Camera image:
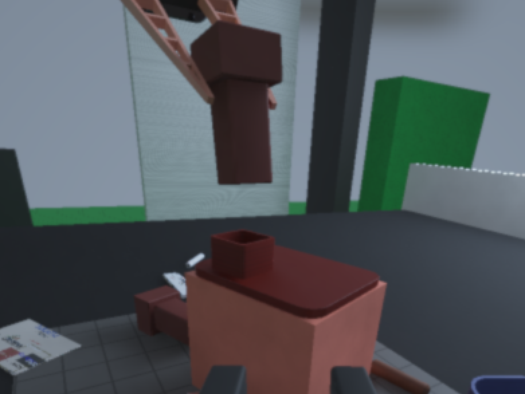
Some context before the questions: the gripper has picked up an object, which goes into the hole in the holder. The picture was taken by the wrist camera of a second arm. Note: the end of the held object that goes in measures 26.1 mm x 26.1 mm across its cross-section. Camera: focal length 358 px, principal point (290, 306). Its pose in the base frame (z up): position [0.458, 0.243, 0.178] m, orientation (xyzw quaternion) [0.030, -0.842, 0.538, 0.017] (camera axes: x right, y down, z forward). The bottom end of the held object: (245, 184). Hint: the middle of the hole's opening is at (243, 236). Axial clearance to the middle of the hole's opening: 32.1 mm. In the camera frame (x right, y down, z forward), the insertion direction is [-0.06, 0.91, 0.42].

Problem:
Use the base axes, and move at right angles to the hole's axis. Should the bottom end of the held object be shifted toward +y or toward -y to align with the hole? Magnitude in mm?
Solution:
Unclear from this view: somewhere between 2.0 mm -y and 11.0 mm +y. A closer look or another angle would help.
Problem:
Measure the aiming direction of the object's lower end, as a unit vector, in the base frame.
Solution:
[-0.10, 0.09, -0.99]
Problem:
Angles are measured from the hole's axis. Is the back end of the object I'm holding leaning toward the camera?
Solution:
No.
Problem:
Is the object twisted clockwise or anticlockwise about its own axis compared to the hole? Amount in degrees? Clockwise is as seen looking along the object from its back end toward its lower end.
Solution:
17° clockwise
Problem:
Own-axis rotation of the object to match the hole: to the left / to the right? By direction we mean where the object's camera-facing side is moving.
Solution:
right
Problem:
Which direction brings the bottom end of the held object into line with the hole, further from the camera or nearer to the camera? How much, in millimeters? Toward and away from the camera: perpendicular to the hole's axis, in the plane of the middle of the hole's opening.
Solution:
Can't tell exactly from this view: probably between 12.0 mm nearer and 3.0 mm further. I'd look again from closer, or from another side.
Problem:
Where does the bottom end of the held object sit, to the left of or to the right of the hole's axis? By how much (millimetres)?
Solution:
1.1 mm right
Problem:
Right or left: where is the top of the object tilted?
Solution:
left
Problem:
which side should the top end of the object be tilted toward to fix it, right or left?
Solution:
right
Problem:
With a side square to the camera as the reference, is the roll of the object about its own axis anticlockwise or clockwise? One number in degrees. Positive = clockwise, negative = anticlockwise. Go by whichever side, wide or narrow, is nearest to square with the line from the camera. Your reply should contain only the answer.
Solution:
-29
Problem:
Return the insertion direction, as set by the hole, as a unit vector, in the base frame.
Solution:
[0.00, 0.00, -1.00]
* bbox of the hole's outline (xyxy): [213, 229, 272, 244]
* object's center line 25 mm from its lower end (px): (241, 139)
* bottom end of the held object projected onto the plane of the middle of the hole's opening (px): (244, 235)
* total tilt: 8°
